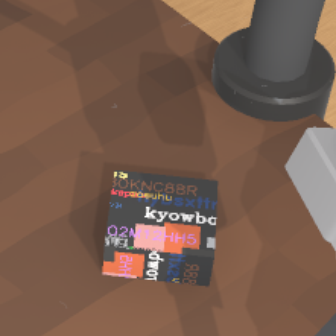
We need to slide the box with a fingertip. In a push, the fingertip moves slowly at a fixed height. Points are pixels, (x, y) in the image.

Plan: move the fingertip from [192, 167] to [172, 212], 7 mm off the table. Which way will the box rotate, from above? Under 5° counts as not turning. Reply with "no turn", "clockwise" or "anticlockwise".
no turn
